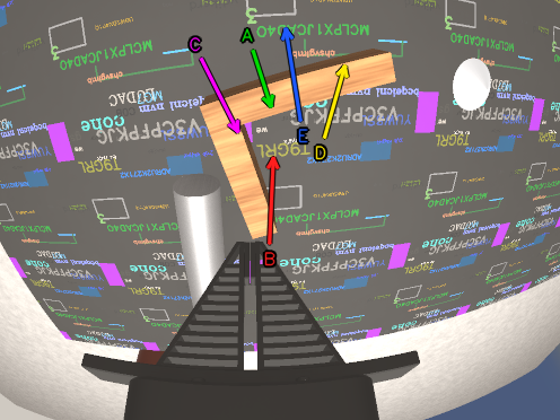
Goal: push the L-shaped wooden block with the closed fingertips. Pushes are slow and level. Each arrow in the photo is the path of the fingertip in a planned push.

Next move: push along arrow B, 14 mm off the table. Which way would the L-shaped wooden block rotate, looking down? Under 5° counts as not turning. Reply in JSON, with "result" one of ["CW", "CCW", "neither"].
{"result": "neither"}
